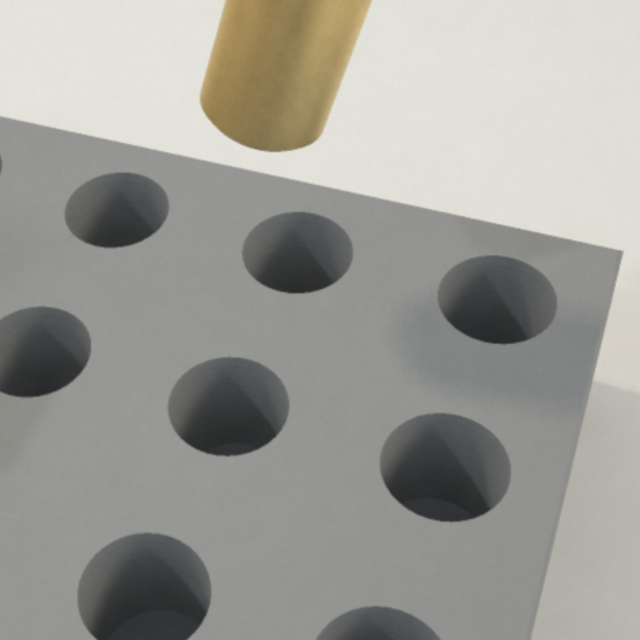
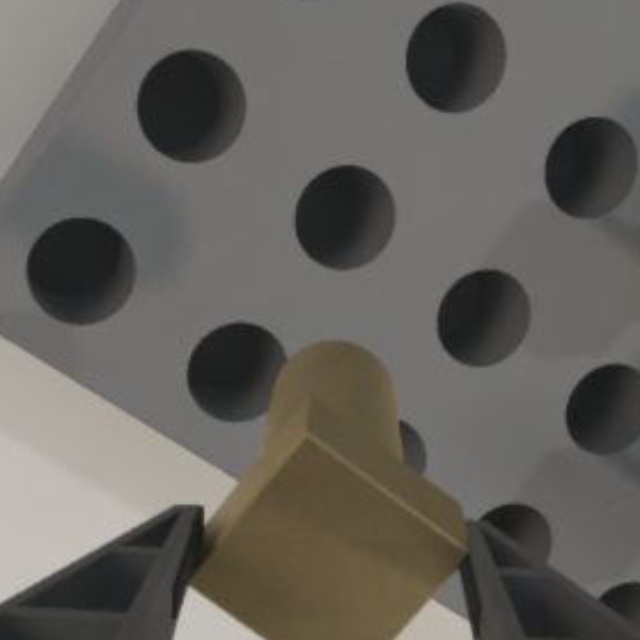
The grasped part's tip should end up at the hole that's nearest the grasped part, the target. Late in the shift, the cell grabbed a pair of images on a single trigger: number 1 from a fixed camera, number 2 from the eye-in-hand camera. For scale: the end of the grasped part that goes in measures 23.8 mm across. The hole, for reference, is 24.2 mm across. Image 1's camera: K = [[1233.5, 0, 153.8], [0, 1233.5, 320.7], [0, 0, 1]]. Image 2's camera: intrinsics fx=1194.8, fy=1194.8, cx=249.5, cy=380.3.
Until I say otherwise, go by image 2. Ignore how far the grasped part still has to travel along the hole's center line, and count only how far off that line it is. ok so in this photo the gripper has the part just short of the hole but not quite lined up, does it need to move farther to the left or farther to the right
farther to the left
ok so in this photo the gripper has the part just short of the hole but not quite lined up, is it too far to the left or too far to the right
too far to the right
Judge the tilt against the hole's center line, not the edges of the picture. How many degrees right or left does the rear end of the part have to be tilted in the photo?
17° right.
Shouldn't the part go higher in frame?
No
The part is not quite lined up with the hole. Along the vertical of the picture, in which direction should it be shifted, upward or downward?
Downward
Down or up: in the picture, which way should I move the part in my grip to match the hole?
down
